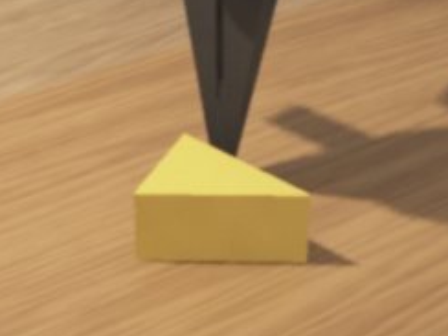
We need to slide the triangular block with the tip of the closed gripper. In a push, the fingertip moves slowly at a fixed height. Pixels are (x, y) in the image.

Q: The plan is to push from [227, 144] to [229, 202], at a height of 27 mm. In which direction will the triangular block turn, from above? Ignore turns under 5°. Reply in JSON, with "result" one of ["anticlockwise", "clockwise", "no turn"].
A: {"result": "clockwise"}
